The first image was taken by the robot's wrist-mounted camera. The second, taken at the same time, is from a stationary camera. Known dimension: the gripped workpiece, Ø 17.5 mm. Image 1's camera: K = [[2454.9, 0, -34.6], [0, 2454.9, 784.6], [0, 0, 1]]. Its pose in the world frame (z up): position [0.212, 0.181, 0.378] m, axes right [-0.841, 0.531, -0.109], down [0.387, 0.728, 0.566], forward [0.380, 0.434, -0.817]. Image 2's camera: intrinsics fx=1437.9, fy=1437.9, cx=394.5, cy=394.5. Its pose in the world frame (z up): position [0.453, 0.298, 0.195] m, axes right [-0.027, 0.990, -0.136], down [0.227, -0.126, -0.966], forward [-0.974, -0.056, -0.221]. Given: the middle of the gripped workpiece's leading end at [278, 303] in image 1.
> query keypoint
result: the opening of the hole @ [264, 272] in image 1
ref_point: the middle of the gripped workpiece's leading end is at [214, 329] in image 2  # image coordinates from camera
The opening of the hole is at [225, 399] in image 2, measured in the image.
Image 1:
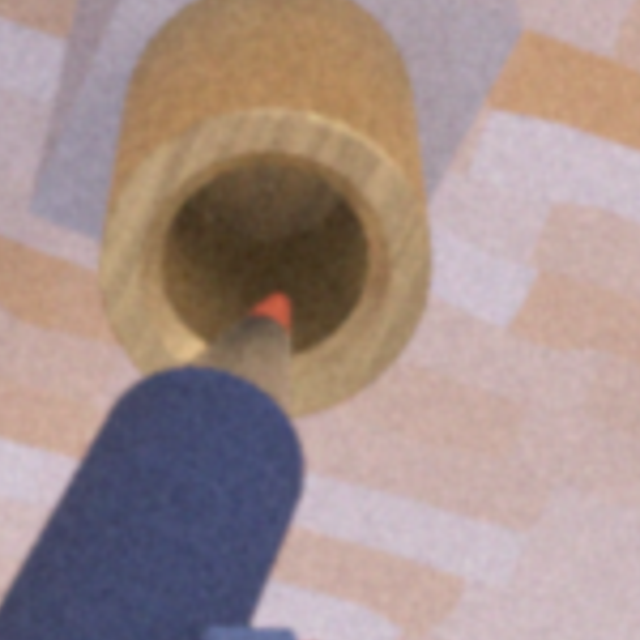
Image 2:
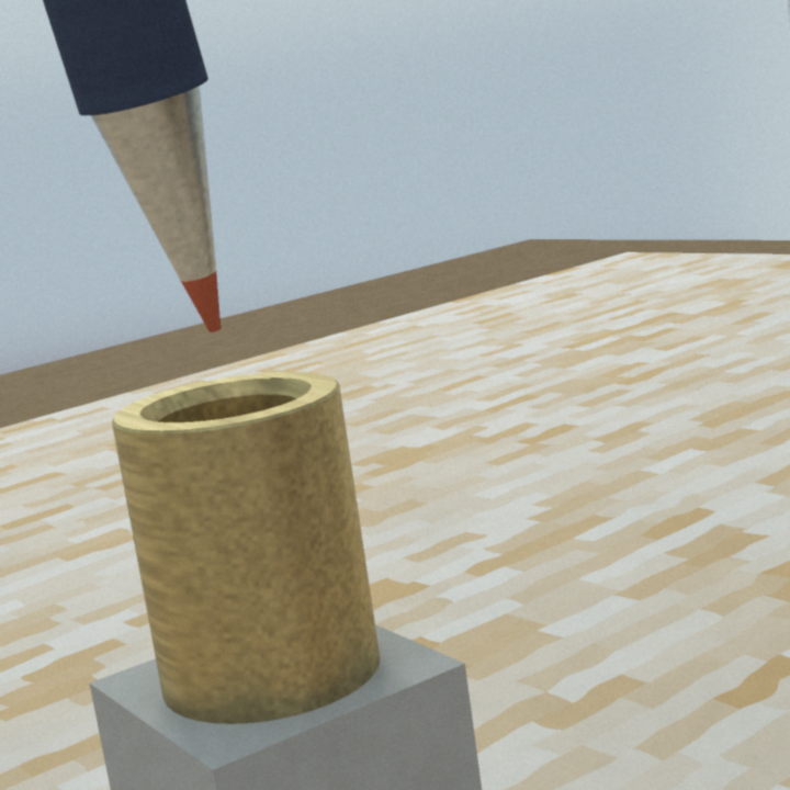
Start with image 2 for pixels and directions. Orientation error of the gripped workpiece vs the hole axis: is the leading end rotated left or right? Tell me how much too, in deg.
Right, 7.0°
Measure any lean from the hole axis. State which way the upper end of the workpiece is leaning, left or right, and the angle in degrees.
Left, 7.0 degrees
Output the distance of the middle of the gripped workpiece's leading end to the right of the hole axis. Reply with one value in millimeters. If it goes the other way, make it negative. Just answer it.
0.1
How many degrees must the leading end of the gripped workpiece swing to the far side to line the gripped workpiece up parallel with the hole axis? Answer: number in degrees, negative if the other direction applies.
-8.0
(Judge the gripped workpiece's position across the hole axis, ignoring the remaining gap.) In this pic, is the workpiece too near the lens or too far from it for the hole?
Too far
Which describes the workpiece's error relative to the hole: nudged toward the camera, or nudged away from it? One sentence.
It's nudged away from the camera.
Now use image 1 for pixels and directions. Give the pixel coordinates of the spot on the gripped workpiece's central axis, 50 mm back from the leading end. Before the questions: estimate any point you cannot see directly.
[154, 560]
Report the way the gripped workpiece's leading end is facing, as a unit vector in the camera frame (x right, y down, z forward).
[0.29, -0.55, 0.78]
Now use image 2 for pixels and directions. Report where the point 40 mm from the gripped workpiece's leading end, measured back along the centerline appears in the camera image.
[128, 46]
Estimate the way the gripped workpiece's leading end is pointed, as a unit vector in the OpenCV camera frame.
[0.23, 0.90, 0.37]
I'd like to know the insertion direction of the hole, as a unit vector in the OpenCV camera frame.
[0.14, 0.97, 0.22]
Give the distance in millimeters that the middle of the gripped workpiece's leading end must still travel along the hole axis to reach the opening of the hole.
9.6 mm
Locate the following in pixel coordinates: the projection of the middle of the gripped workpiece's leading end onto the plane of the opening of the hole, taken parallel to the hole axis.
[226, 396]
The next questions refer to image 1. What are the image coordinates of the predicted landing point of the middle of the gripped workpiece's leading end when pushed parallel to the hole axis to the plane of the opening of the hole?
[278, 262]
